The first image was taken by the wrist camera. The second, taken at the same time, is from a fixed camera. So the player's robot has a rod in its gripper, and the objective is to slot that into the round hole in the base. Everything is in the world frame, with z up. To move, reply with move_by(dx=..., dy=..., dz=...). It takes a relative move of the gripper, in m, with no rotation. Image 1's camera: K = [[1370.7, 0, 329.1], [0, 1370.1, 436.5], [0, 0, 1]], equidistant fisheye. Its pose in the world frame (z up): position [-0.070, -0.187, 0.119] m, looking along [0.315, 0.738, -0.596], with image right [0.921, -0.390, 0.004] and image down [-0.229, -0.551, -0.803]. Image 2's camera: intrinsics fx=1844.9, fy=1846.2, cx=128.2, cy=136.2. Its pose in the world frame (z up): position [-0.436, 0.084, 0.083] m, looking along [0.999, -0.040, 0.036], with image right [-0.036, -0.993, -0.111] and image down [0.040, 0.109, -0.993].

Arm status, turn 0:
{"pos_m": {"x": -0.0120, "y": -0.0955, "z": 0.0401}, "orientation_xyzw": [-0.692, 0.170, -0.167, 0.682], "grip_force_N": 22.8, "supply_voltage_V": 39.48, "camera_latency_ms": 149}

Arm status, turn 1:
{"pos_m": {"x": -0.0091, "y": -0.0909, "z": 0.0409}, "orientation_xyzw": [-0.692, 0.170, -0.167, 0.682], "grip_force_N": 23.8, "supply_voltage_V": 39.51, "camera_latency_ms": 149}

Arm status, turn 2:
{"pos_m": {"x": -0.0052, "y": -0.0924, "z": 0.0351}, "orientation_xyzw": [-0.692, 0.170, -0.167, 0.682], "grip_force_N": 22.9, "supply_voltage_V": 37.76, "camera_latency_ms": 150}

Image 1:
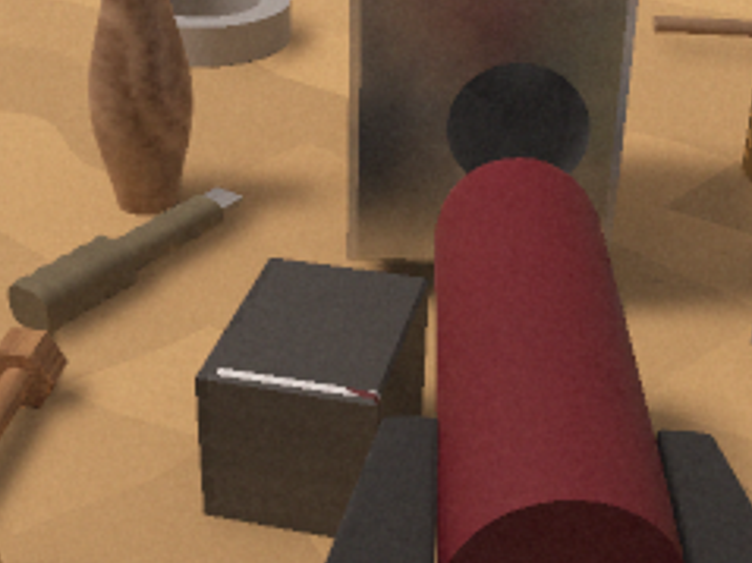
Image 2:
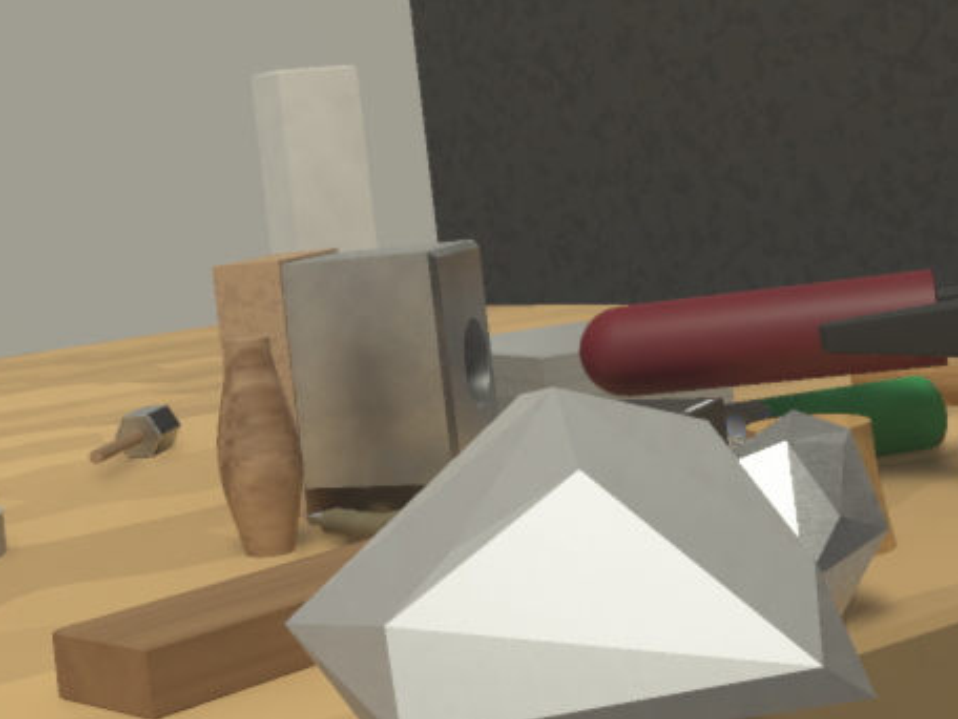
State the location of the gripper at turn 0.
{"x": -0.0120, "y": -0.0955, "z": 0.0401}
